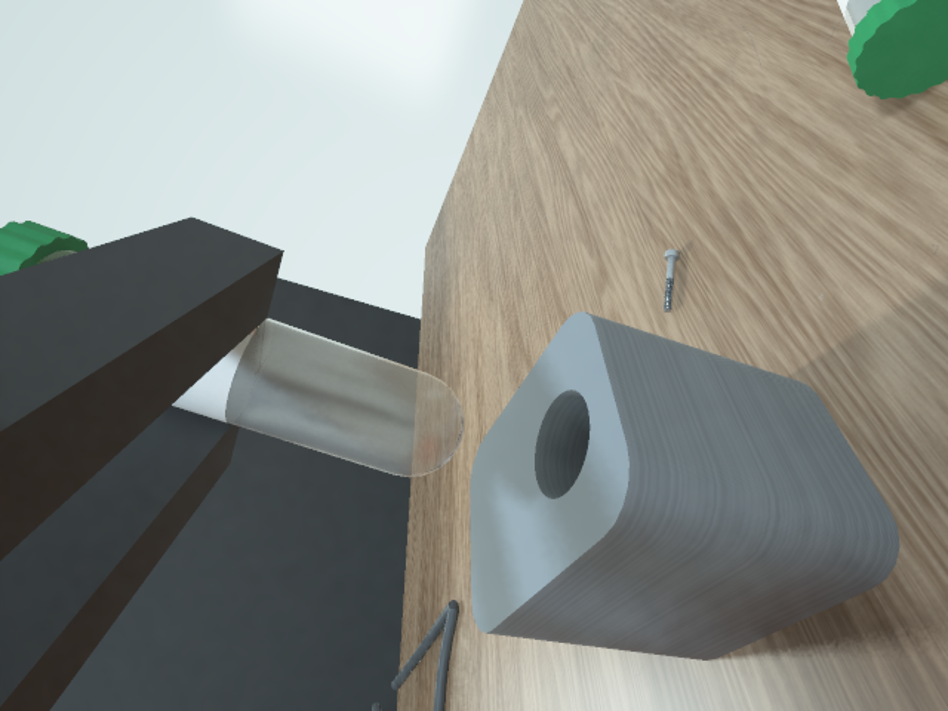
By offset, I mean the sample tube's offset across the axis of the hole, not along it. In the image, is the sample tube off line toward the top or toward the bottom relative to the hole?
Toward the bottom
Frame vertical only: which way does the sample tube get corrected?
Toward the top
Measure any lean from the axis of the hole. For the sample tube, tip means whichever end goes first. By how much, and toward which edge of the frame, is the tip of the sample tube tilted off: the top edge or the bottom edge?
5.0° toward the bottom edge
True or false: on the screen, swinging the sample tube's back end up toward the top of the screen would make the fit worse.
True
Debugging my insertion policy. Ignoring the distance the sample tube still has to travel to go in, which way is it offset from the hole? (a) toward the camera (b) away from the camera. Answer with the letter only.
a
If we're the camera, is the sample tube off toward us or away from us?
toward us
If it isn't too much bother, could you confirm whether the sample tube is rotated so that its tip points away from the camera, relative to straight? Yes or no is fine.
No
